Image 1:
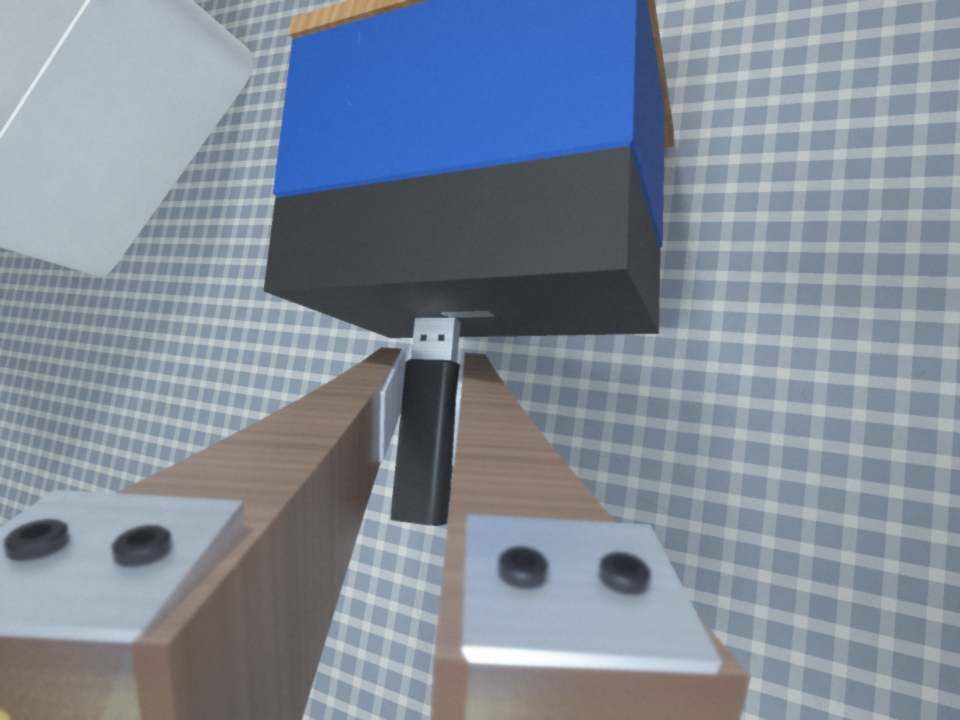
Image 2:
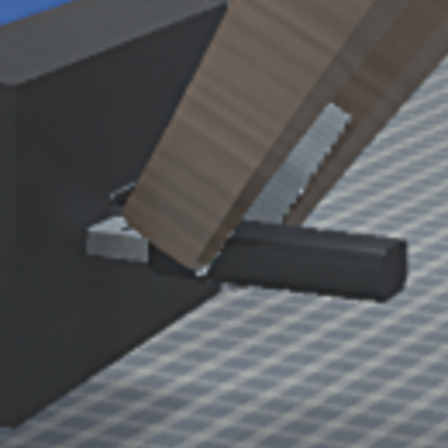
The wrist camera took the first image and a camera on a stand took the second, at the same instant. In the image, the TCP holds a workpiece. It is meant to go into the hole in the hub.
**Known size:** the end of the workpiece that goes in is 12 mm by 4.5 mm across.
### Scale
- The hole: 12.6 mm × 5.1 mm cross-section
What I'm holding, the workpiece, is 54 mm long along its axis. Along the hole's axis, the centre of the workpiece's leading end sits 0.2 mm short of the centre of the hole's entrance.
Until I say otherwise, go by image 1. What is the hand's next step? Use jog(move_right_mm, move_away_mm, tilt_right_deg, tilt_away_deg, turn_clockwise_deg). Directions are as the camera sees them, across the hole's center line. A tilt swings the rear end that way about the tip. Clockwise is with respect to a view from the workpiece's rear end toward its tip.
jog(7.9, -7.6, 1, 1, -2)
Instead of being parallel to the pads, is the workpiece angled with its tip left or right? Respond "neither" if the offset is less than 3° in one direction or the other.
neither
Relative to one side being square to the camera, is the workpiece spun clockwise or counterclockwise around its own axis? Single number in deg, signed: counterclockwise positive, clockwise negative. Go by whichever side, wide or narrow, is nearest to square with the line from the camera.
+26
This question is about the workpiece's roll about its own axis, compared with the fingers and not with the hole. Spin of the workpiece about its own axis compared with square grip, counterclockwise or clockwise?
counterclockwise
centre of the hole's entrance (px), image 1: x=467, y=314
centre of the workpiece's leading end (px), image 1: x=437, y=319
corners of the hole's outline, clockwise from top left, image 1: x=442, y=312, x=486, y=311, x=493, y=315, x=450, y=317
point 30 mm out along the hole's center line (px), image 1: x=459, y=429
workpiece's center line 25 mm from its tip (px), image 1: x=429, y=410
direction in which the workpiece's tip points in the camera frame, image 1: [0.08, -0.98, 0.16]
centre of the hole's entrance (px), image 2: x=126, y=203
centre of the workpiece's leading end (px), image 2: x=101, y=234
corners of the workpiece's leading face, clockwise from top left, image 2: x=85, y=229, x=116, y=215, x=116, y=240, x=85, y=254
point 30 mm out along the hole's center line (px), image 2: x=284, y=224
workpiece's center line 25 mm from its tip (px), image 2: x=235, y=251
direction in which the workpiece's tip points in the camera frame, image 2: [-0.97, -0.12, 0.23]
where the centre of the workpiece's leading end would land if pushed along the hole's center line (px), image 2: x=99, y=234
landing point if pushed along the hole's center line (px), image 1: x=437, y=318
